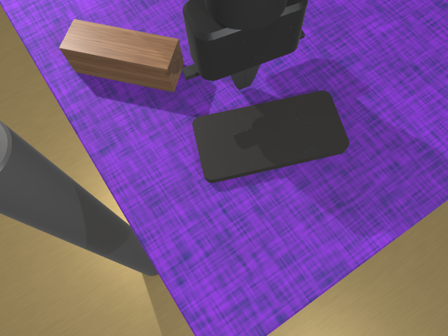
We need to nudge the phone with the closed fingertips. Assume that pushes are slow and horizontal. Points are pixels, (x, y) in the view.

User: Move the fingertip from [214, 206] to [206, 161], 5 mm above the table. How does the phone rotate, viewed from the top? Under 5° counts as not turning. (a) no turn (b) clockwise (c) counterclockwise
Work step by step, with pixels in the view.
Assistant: In the view, it goes mostly up.
The center of mass is at [269, 135].
The push's line passes left of the center of mass.
Pushing up, left of the center of mass, turns it clockwise.
Answer: b
